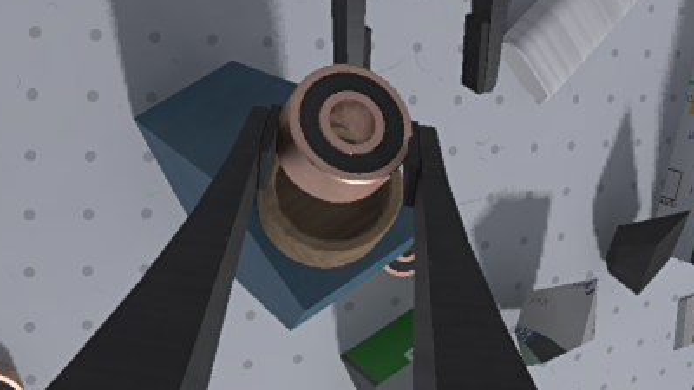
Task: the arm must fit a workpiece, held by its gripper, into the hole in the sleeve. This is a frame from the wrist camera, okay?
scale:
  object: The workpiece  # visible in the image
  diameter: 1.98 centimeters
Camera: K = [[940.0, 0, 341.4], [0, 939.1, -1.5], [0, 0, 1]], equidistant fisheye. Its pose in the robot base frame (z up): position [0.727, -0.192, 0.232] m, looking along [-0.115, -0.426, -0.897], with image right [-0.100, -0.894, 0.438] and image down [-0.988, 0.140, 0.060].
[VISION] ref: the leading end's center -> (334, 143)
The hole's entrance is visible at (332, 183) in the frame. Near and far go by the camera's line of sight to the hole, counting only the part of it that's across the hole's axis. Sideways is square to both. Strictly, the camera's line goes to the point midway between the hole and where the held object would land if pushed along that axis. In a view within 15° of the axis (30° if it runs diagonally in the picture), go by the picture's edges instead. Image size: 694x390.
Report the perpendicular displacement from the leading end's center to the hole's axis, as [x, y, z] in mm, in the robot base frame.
[-1.4, -1.6, 1.3]
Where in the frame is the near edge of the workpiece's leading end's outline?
(312, 195)
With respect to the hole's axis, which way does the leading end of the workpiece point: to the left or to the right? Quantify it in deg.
Left, 8°
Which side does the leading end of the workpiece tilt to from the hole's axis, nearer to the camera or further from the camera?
Nearer
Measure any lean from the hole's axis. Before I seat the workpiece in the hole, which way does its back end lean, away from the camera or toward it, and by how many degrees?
Away from the camera, by 9 degrees.
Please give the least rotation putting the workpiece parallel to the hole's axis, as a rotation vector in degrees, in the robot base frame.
[-10, -1, 7]
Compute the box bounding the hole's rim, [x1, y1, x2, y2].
[275, 129, 389, 239]
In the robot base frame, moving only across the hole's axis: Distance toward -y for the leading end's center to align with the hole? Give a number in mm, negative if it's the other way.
2
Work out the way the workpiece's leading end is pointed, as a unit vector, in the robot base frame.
[-0.56, 0.01, -0.83]
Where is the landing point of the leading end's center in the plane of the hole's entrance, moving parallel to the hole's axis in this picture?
(320, 176)
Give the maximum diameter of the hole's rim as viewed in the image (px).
115 px
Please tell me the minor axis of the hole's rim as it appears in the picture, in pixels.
108 px
